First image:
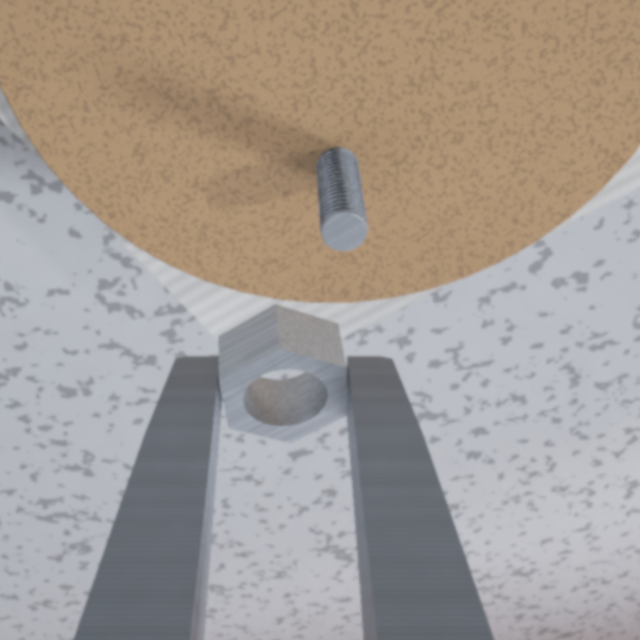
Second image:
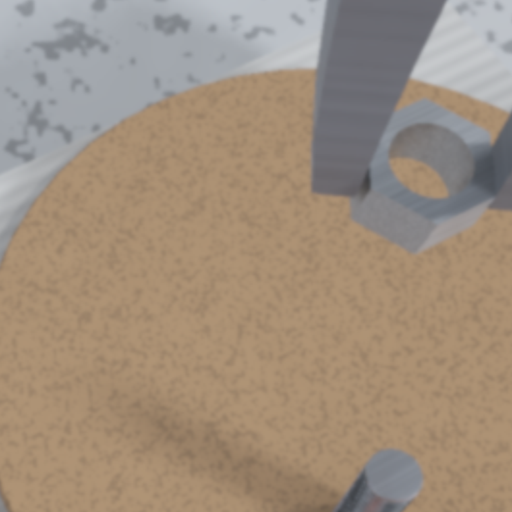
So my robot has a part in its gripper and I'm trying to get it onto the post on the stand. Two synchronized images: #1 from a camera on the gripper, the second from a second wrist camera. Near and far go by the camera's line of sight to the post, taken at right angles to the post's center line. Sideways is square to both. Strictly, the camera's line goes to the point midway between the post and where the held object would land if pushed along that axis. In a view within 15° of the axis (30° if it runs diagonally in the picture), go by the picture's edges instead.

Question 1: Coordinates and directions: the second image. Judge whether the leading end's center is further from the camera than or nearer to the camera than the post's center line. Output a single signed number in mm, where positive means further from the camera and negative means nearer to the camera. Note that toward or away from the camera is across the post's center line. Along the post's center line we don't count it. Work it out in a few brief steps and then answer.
The second image: leading end at (407, 193), post at (394, 474)
The first image: leading end at (280, 352), post at (344, 232)
Let g be the gap along the axis, d the offset away from the second image's camera, and s the offset to the right in the second image
s ≈ -15.7 mm
In the second image it looks 24.8 mm out along the axis: 0.43 g + 0.9 d + 0.1 s = 24.8
In the first image it looks 12.1 mm out along the axis: 0.55 g - 0.67 d + 0.49 s = 12.1
Solving: g = 45.3 mm, d = 7.7 mm
=> 7.7
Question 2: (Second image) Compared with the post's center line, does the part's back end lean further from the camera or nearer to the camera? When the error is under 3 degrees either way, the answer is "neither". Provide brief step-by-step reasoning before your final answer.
If it were straight, the part would be seen about 37° from end-on
It's seen about 36° from end-on
Its back end leans 37 - 36 = 1° nearer to the camera, so its leading end points further from the camera
=> neither
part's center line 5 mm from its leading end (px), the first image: (284, 385)
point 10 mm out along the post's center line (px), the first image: (348, 268)
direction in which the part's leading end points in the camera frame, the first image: [-0.07, -0.67, 0.74]
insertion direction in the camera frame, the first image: [0.00, -0.63, 0.78]
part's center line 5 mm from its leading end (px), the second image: (424, 169)
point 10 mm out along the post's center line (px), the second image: (415, 447)
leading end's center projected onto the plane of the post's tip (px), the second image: (319, 373)
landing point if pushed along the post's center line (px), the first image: (281, 155)
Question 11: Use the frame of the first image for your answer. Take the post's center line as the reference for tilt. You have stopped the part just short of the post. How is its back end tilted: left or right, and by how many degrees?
Right, 4°
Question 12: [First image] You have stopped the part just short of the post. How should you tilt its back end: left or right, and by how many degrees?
Left, 4°
